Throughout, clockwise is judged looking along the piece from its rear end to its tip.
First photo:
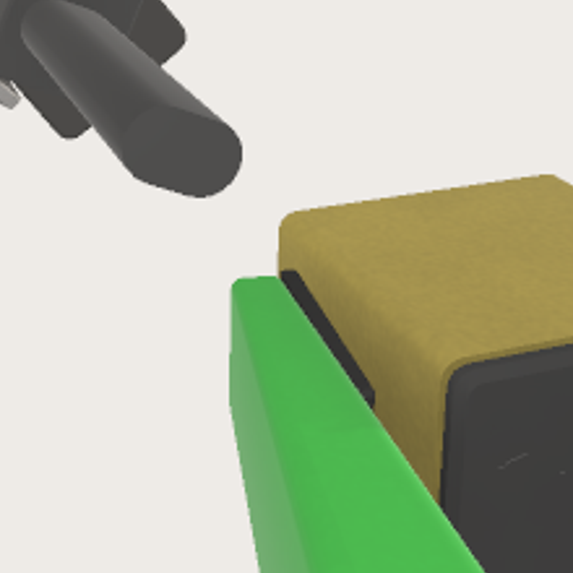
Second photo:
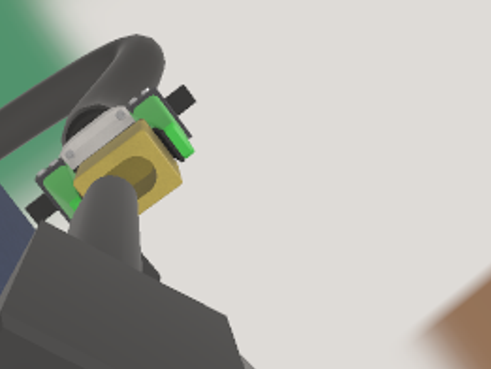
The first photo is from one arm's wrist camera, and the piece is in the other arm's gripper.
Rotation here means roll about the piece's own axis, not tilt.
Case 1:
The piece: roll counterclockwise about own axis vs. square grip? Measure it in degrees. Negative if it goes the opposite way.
-21
